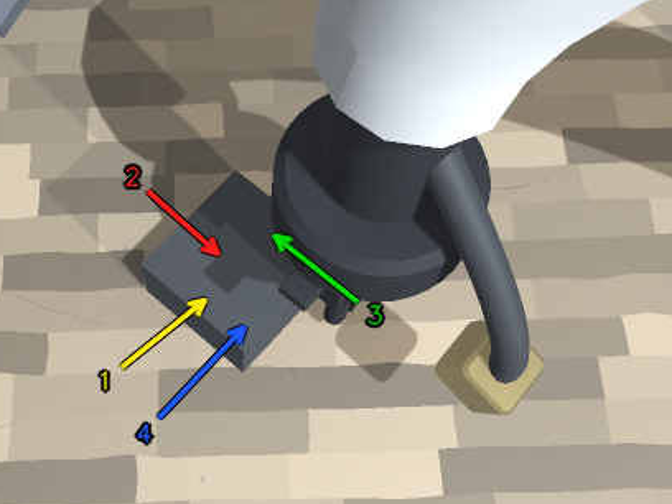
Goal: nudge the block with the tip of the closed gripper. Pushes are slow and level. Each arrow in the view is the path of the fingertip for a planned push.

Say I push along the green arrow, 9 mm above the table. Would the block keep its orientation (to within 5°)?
No.
